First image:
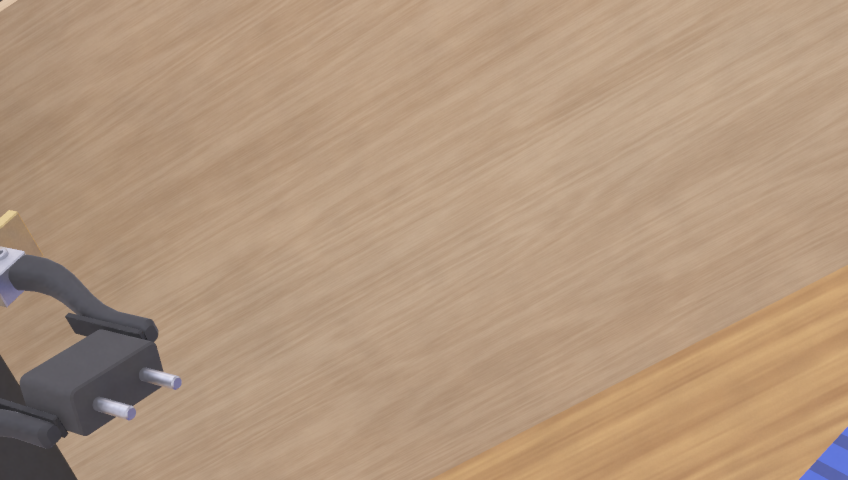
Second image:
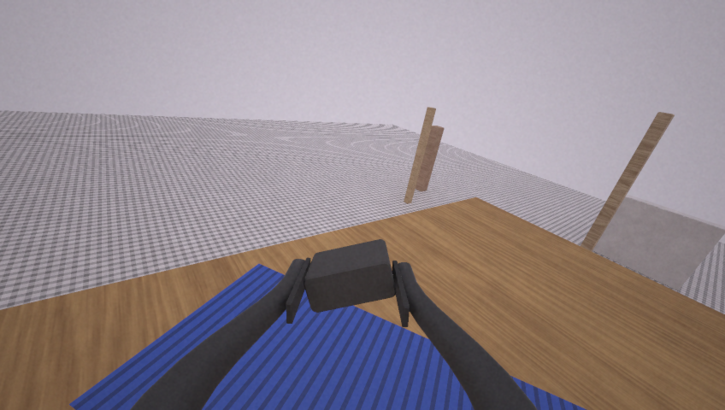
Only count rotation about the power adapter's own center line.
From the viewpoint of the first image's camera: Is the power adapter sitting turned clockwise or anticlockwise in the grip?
Clockwise

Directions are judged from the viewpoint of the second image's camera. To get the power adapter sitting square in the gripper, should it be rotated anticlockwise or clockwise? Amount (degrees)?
15 deg clockwise

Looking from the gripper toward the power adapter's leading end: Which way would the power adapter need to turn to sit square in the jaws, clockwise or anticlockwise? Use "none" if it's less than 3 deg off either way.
Clockwise

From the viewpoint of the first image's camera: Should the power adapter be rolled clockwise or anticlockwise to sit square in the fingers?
Anticlockwise
